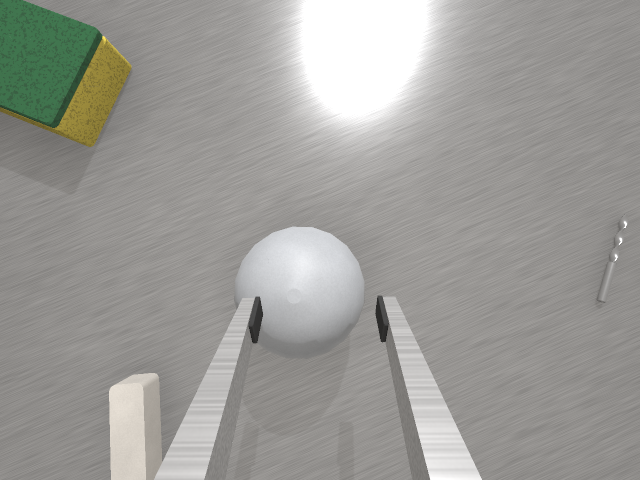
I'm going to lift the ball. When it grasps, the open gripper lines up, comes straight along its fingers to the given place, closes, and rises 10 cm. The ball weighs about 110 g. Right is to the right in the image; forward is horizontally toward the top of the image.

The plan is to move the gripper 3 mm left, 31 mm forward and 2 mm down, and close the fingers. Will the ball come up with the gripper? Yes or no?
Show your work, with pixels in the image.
Open fingertips: [257, 232] and [367, 231]
Their height above the table: 71 mm
Way in: clear.
Between the pads: nothing. They close 5 mm to the side of it.
Answer: No
